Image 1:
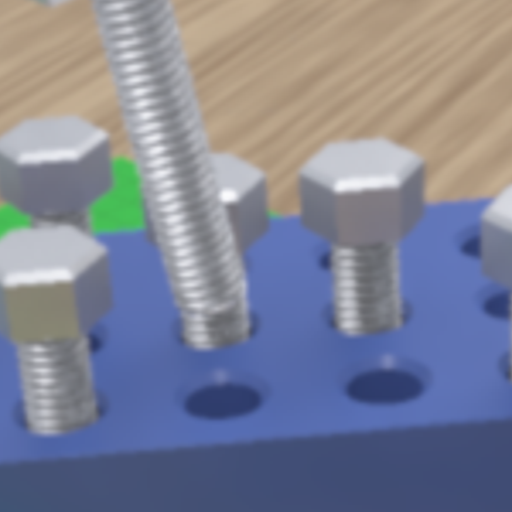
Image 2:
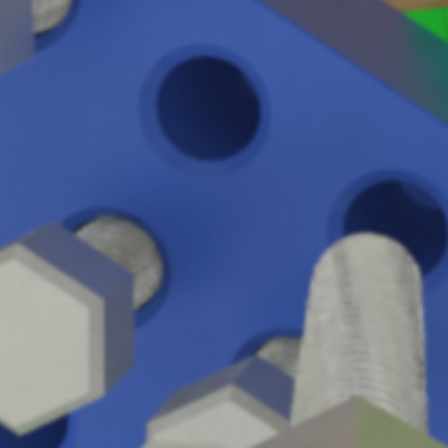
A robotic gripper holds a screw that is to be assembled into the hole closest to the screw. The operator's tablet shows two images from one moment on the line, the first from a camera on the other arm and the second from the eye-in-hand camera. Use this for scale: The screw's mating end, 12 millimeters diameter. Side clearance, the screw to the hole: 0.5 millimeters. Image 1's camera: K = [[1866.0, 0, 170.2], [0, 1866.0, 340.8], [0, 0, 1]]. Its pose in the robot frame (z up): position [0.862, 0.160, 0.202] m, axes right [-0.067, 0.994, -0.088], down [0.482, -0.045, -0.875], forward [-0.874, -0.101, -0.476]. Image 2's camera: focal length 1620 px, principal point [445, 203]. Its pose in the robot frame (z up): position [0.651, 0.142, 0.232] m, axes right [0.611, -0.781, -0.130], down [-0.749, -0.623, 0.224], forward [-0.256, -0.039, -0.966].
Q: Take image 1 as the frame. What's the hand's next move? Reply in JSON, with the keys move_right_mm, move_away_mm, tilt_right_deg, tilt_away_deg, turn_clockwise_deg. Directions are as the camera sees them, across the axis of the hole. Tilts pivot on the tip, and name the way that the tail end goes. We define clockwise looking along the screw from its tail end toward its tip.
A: {"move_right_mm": 0.4, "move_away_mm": -0.7, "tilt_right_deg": 9, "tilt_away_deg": 3, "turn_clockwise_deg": 0}
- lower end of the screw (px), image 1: [211, 297]
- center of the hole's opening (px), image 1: [222, 394]
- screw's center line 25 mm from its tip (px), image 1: [174, 162]
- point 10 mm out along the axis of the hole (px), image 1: [217, 341]
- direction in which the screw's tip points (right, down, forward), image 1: [0.24, 0.82, 0.52]
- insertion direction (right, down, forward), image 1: [0.09, 0.88, 0.48]
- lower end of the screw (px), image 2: [366, 282]
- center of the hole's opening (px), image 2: [393, 235]
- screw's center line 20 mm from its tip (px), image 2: [363, 345]
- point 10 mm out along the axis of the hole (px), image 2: [379, 256]
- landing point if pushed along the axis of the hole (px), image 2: [393, 242]
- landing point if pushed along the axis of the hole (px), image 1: [219, 392]
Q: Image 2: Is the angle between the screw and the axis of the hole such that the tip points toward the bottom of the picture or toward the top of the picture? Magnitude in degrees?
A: 2.0 deg up
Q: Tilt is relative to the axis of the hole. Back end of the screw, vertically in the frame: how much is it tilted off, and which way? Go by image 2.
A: 2.0°, down
